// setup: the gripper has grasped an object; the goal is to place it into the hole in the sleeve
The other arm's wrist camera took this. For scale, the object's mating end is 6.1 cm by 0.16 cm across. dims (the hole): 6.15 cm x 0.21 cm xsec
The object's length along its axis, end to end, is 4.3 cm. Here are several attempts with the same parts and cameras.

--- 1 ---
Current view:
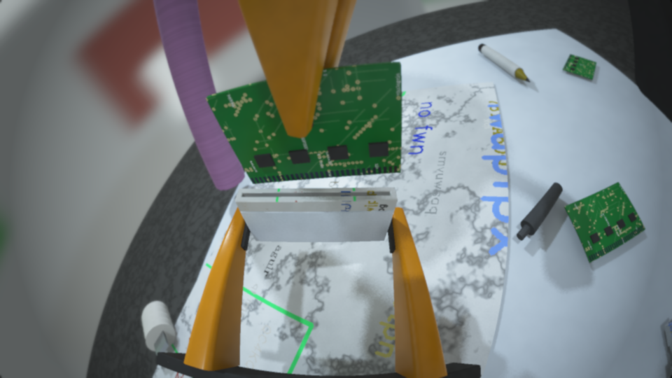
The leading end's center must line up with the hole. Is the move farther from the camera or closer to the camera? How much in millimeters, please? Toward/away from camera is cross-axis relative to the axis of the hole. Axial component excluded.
Closer, 3.9 mm
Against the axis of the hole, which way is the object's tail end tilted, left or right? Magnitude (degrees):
Left, 9.6°
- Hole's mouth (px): (314, 194)
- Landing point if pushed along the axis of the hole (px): (322, 186)
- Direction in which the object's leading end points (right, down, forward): [0.16, 0.65, 0.75]

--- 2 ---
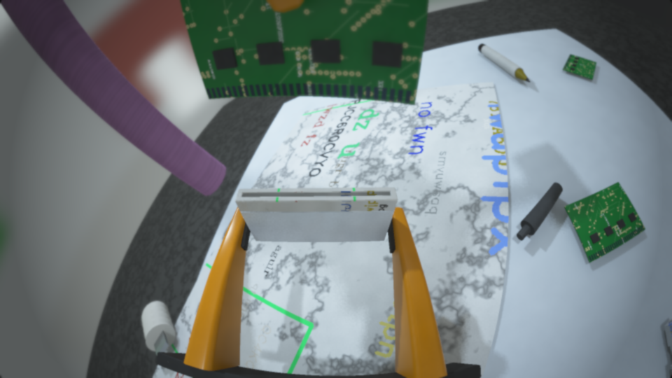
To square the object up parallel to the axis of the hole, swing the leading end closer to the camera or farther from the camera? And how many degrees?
Closer, 0.2°
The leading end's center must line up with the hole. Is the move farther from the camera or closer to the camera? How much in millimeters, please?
Farther, 2.1 mm
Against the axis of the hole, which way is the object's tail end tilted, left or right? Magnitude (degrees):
Left, 2.2°
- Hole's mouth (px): (314, 194)
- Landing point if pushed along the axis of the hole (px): (310, 198)
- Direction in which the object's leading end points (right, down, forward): [0.04, 0.65, 0.76]

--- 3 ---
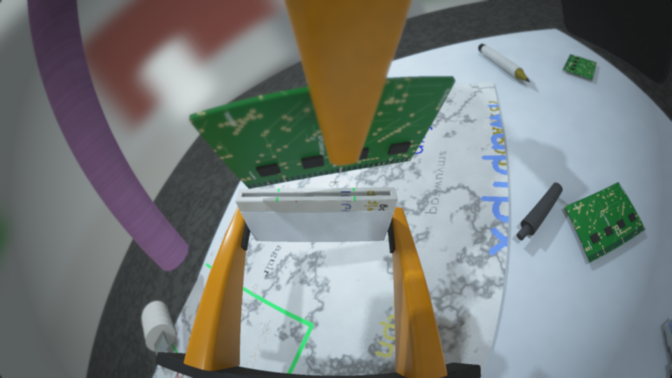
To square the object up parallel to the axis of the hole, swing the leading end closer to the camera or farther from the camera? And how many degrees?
Closer, 20.8°
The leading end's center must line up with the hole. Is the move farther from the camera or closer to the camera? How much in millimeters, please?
Farther, 0.8 mm
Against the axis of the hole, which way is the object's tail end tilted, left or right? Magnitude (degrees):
Left, 1.8°
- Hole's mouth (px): (314, 194)
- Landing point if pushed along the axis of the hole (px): (331, 194)
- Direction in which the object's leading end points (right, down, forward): [0.00, 0.35, 0.94]

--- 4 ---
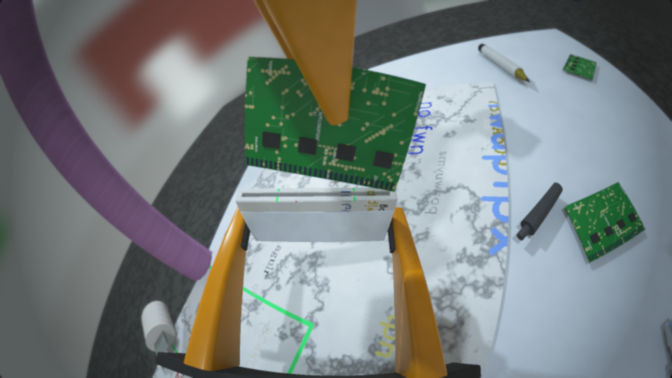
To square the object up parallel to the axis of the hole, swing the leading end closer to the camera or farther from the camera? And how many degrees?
Farther, 15.0°
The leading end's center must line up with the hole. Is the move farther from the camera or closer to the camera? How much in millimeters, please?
Closer, 3.4 mm
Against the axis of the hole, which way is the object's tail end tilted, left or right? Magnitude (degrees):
Right, 10.3°
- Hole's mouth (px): (314, 194)
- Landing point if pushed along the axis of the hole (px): (319, 187)
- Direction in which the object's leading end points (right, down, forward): [-0.15, 0.83, 0.53]

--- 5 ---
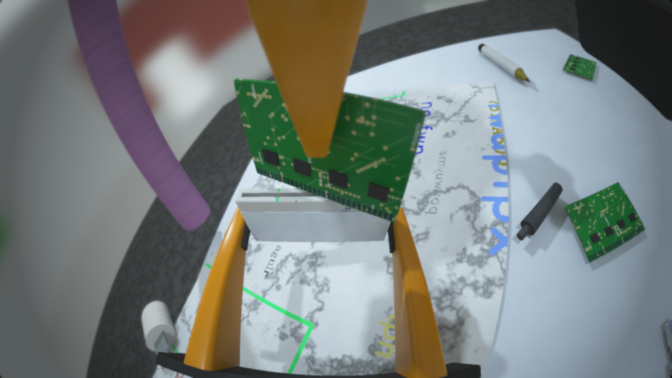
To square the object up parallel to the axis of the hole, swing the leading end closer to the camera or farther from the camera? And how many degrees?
Farther, 2.4°
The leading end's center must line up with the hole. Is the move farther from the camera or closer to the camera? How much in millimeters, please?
Farther, 2.7 mm
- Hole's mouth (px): (314, 194)
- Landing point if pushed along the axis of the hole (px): (319, 198)
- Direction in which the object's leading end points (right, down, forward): [0.00, 0.69, 0.72]

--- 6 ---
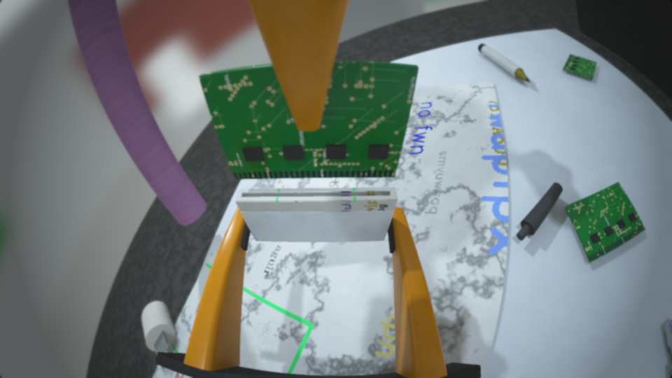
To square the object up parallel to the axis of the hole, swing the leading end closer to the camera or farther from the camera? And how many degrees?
0.0°
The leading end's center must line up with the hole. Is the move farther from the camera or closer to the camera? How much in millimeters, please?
0.0 mm
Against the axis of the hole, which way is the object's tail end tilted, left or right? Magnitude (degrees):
0.0°
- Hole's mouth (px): (314, 194)
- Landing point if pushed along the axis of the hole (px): (314, 194)
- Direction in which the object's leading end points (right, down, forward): [0.00, 0.66, 0.75]

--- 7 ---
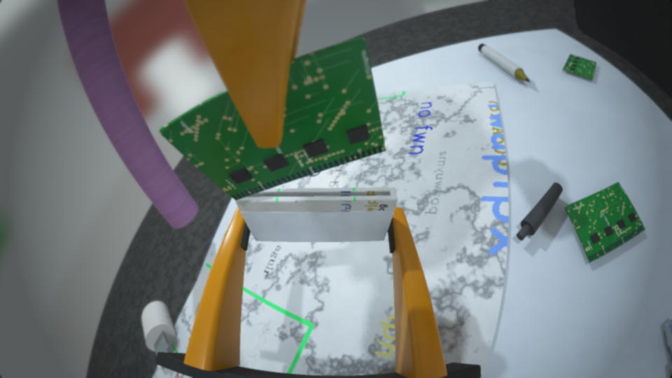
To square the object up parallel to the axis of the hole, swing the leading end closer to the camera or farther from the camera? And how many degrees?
Closer, 8.1°
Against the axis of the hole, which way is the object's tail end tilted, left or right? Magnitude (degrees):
Left, 16.6°
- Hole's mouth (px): (314, 194)
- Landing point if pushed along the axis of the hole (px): (307, 194)
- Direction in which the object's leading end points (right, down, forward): [0.26, 0.49, 0.83]

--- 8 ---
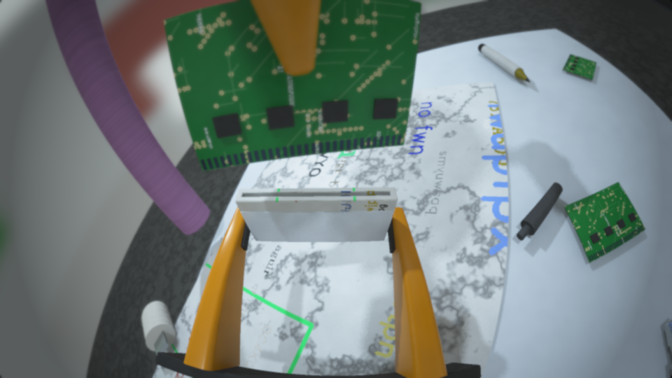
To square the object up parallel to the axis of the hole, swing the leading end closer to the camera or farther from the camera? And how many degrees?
Farther, 8.1°
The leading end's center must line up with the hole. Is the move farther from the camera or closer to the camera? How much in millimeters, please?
Farther, 9.3 mm
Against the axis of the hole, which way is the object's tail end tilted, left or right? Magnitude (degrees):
Right, 1.1°
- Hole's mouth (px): (314, 194)
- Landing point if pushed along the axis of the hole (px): (312, 213)
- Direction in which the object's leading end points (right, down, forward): [0.00, 0.76, 0.65]
